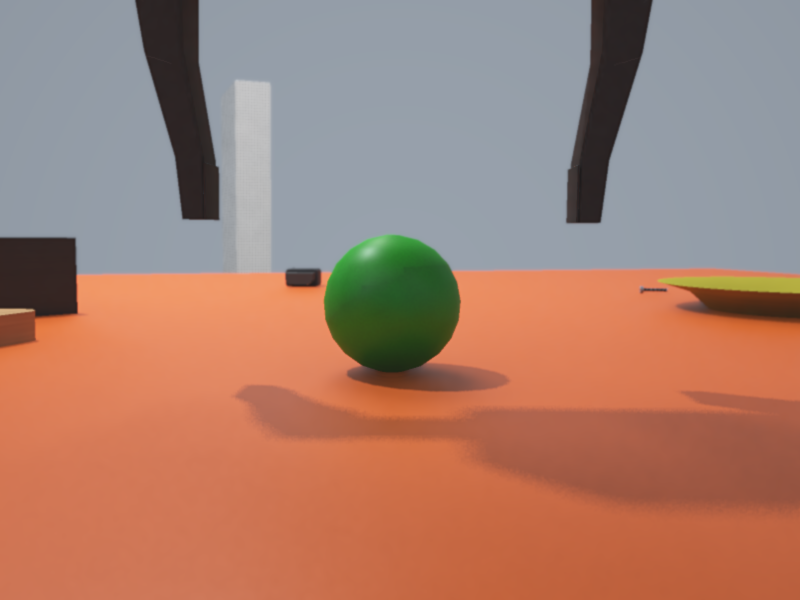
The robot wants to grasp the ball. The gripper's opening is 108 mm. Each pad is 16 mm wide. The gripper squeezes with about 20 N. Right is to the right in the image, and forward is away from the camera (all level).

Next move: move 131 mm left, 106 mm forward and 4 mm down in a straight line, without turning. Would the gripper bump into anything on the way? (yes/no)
no
